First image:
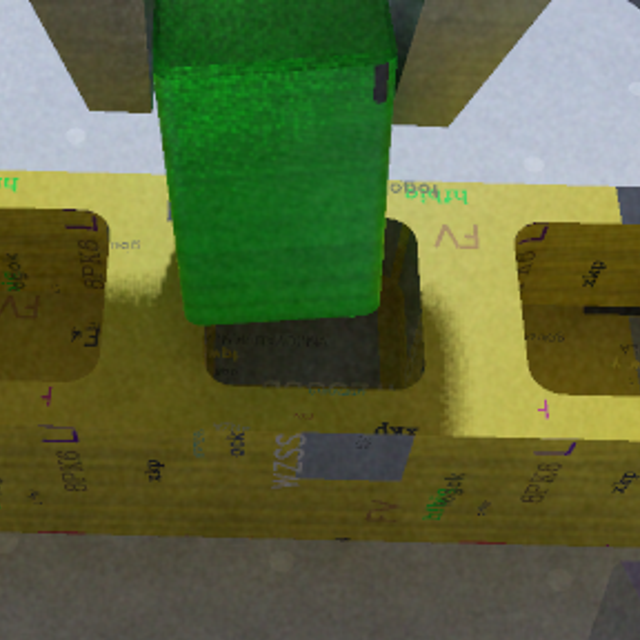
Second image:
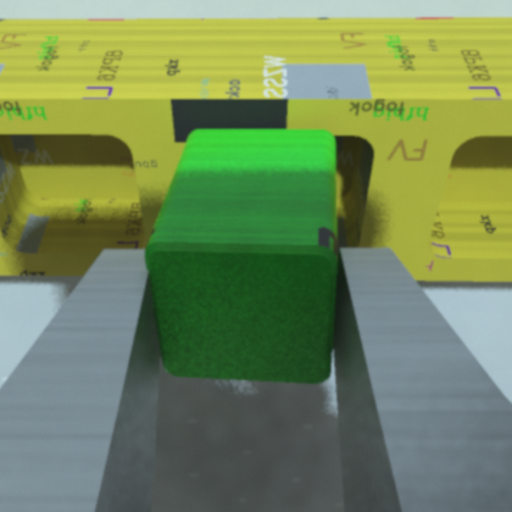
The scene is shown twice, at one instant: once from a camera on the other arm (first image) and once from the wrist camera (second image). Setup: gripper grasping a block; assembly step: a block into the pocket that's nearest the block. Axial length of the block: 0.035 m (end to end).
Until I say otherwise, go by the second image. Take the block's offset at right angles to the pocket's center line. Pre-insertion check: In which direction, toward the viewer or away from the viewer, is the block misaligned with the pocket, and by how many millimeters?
Toward the viewer, 4.5 mm

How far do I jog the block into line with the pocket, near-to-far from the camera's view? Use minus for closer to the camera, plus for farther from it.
+4.5 mm

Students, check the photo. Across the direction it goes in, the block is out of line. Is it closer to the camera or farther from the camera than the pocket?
Closer

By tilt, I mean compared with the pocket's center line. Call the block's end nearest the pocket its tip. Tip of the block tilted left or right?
Right

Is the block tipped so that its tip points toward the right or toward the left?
Its tip points toward the right.

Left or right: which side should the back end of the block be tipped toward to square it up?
Right

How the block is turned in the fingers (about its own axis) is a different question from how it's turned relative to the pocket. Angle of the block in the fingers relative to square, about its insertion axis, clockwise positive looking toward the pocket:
-2°

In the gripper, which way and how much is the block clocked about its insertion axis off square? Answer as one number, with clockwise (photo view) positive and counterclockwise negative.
-2°

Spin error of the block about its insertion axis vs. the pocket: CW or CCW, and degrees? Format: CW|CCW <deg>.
CCW 3

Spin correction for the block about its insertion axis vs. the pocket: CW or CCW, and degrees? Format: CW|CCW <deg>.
CW 3

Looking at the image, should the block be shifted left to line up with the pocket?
No

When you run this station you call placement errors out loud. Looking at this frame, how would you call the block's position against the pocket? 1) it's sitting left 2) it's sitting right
1

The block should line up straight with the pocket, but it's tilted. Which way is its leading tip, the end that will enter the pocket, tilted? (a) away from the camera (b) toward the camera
a
